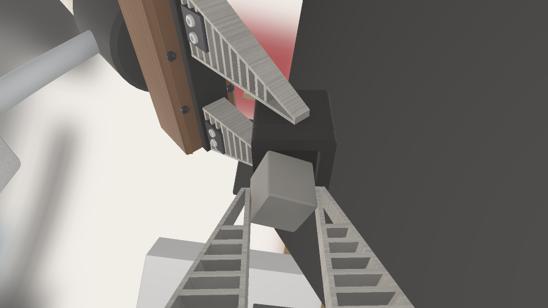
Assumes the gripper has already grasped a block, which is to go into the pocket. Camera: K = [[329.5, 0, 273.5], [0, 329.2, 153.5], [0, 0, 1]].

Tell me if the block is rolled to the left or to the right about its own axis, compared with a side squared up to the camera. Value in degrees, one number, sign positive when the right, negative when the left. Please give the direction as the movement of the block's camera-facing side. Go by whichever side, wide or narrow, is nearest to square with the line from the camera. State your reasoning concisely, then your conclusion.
Across its leading end, its midline runs from (259,165) to (300,176)
Square to the camera, that would run from (258,171) to (303,170)
So it's rolled about 26° to the right
Answer: 26
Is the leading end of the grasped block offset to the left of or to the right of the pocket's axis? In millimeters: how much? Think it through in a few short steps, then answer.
Leading end at (280,170), pocket at (292,168)
Gap along the axis ≈ 1.3 mm
Pushed straight in, it lands at (280,168)
Its miss has a component of 11.7 px to the left
Scale that way ≈ 2.43 px/mm
Offset = 11.7 / 2.43 = 4.8 mm
Answer: Left, 4.8 mm
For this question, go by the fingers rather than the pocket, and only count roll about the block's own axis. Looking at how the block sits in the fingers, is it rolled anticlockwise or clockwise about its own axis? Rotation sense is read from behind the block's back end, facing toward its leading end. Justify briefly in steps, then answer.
Across its leading end, its midline runs from (259,165) to (300,176)
Square in the fingers, that would run from (258,171) to (303,170)
So it's rolled about 24° clockwise
Answer: Clockwise
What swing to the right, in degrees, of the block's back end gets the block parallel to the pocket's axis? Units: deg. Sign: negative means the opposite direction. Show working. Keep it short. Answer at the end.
Leading end at (280,170)
20 mm back along its center line: (282,212)
If it were straight, that would be at (280,212)
The difference has a component of 1.9 px to the right
At about 2.72 px/mm, that's 1.9 / 2.72 = 0.7 mm
Its back end leans asin(0.7 / 20) = 2° that way, so its leading end points to the left
Answer: -2
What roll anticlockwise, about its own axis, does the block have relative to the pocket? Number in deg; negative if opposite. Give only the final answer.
-24
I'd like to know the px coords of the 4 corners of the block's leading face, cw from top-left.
(269,150), (311,162), (291,188), (251,178)
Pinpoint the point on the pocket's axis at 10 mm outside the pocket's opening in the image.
(293,187)
